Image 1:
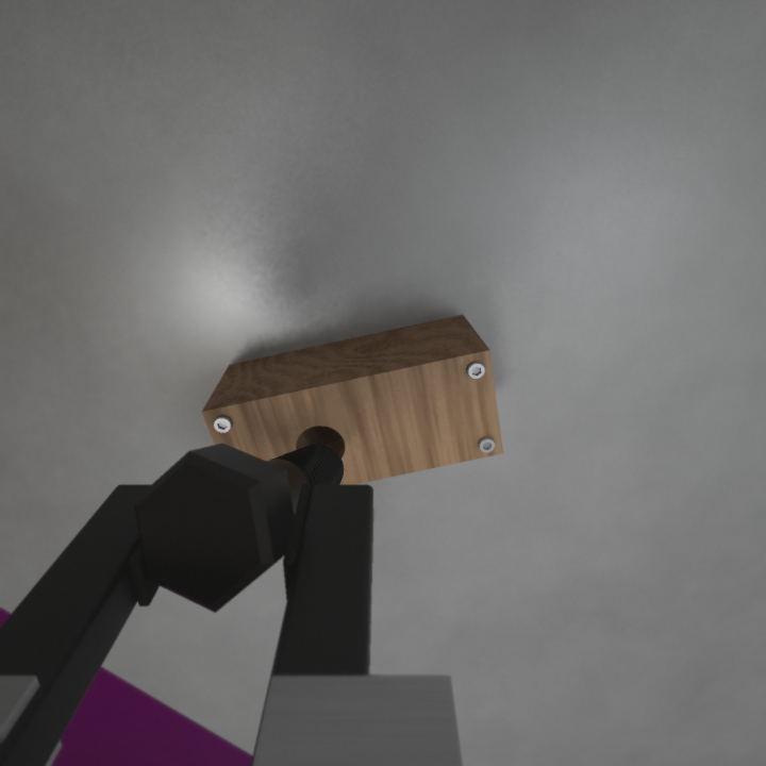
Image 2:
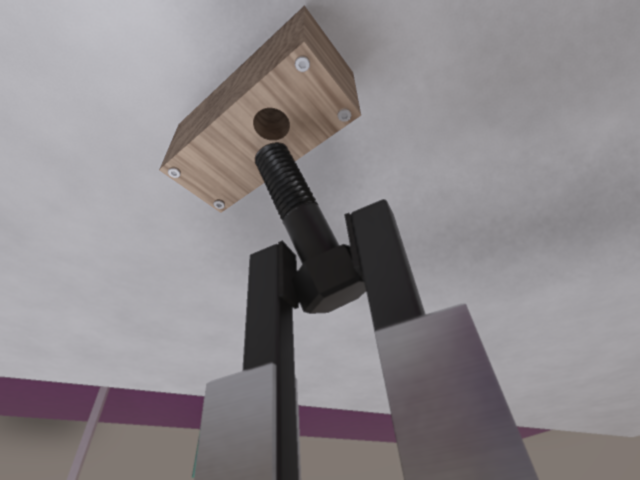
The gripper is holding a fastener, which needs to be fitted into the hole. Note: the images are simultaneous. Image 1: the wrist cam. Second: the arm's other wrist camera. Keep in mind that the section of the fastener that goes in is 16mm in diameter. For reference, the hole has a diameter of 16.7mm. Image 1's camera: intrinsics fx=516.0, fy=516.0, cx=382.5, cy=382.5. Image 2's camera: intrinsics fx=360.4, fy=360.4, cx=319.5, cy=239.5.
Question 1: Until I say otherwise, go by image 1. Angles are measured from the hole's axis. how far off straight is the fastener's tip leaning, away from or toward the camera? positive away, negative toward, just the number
+22°
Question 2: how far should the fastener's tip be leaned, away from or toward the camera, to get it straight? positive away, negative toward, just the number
-22°
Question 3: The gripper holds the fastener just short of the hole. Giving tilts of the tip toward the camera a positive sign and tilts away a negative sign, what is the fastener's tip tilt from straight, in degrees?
-22°
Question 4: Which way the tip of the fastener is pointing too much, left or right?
It points too much to the right.
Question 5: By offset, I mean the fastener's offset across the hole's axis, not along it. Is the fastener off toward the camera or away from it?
toward
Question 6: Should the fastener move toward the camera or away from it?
away
